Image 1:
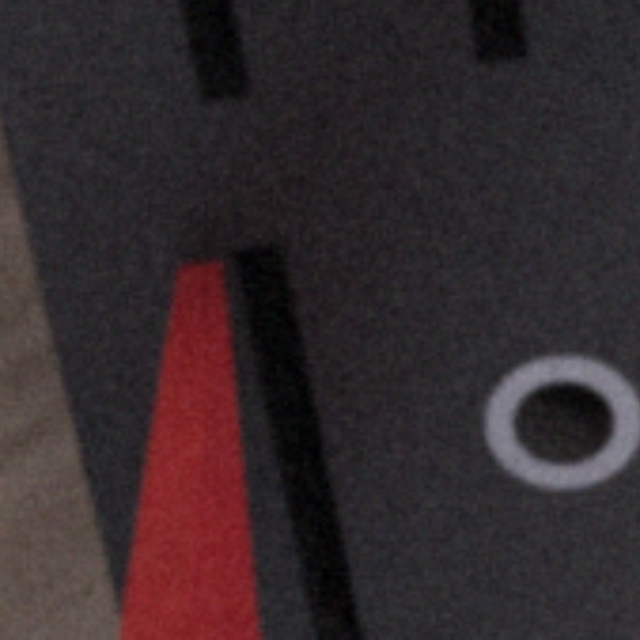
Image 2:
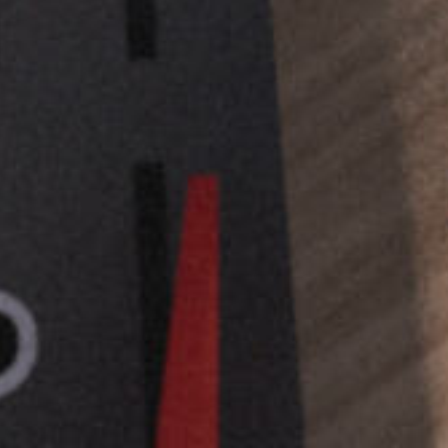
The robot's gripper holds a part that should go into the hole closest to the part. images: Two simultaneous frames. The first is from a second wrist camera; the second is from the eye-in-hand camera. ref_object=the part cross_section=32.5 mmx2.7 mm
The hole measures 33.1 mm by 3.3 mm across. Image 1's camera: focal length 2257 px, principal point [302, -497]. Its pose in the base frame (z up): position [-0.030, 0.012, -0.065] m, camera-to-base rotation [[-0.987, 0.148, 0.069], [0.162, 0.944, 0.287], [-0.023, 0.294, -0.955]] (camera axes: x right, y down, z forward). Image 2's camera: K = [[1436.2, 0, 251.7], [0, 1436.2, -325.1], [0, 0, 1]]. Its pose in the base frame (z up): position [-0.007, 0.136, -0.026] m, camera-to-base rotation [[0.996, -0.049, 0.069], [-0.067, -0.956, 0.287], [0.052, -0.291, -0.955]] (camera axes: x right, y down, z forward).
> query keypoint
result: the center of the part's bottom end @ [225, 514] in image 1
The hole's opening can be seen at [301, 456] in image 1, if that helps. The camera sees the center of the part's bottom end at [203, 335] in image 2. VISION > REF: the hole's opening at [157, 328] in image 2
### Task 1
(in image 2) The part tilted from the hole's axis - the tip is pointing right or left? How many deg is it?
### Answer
right, 3°
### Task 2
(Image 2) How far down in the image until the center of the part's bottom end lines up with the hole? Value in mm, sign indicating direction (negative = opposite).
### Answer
0.0
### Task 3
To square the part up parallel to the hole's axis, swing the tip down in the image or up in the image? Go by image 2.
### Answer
down
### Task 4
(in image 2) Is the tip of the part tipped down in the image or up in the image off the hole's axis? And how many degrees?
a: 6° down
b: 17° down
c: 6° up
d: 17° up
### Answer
d
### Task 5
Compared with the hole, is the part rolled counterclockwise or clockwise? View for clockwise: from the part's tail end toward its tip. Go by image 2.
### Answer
clockwise
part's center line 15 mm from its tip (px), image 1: [216, 630]
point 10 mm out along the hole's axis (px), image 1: [297, 568]
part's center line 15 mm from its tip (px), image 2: [198, 410]
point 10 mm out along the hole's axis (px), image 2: [155, 343]
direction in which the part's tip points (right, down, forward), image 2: [0.00, 0.00, 1.00]
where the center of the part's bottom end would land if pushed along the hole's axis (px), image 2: [202, 328]
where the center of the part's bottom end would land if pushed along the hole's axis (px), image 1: [229, 461]
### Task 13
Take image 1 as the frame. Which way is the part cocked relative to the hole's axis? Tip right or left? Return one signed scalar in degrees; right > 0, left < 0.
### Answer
0
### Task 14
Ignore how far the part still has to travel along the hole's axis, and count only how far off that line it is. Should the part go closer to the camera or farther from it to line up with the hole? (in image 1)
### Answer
Closer
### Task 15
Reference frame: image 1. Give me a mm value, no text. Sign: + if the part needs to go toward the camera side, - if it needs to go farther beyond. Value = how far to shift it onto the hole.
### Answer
0.7
